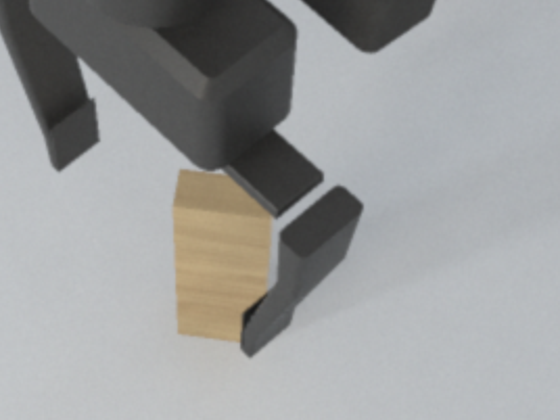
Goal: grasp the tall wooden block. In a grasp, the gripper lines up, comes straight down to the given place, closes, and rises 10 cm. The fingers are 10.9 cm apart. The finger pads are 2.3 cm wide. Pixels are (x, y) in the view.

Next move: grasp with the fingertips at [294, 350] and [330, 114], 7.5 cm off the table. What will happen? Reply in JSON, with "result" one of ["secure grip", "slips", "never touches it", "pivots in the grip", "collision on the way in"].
{"result": "never touches it"}
